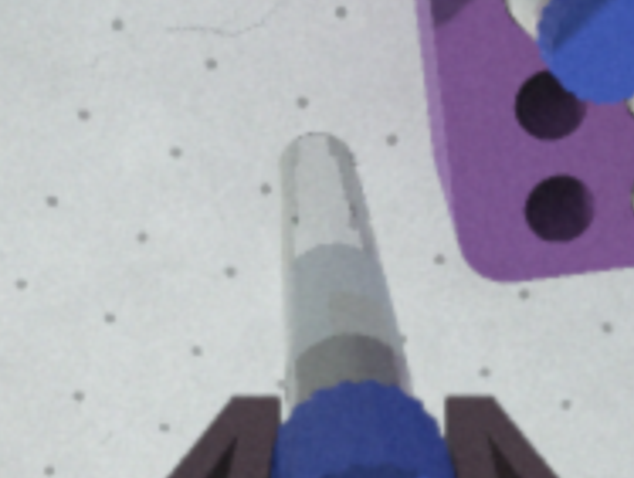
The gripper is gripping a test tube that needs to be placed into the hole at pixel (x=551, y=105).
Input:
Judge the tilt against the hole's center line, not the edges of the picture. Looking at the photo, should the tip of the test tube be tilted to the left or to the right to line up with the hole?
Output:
To the right.
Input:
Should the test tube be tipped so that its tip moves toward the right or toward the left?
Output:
Its tip should move toward the right.
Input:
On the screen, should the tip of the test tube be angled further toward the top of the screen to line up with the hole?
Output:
No
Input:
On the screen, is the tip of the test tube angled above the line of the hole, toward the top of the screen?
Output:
Yes
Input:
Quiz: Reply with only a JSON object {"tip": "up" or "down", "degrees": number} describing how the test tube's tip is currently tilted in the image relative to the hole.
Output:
{"tip": "up", "degrees": 2}
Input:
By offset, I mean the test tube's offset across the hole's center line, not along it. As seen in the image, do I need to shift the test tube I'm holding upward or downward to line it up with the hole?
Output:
upward
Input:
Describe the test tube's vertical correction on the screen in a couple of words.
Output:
Move it up
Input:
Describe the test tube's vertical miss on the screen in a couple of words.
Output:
Too far down
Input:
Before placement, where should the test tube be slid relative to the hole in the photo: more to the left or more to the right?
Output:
It should be slid more to the right.
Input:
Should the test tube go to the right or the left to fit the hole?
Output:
It should go to the right.
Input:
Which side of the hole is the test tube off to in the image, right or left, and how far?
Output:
Left, 36.8 mm
